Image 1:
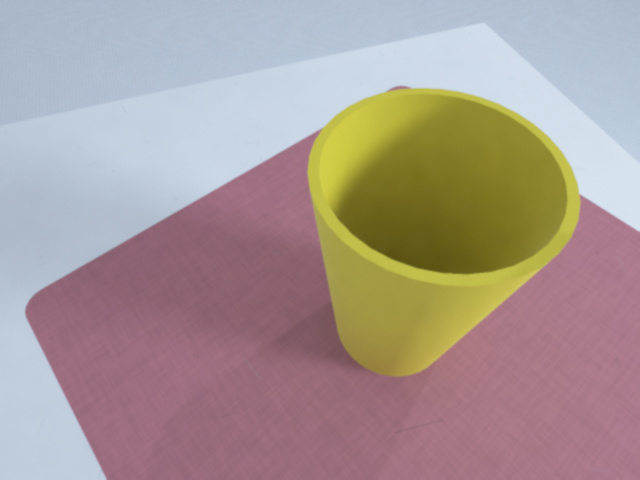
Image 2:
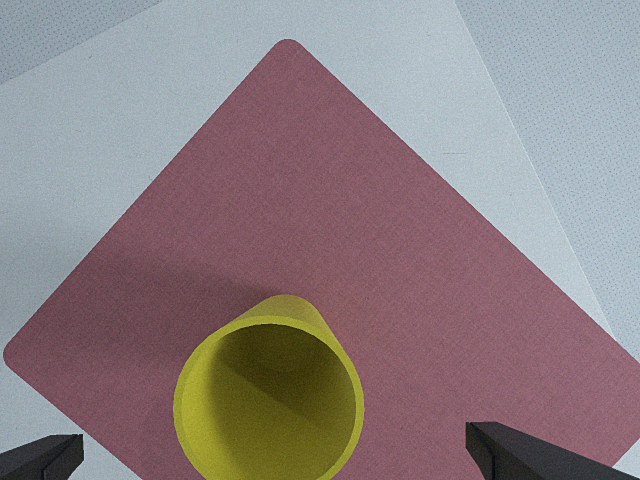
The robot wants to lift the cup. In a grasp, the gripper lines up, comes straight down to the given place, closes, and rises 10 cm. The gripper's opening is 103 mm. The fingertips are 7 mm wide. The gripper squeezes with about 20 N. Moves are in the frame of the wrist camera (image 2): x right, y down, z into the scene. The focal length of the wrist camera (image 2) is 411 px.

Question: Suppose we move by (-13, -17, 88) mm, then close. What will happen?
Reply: It slips out as the fingers close.

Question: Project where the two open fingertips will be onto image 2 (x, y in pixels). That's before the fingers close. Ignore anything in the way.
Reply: (162, 318) and (375, 313)
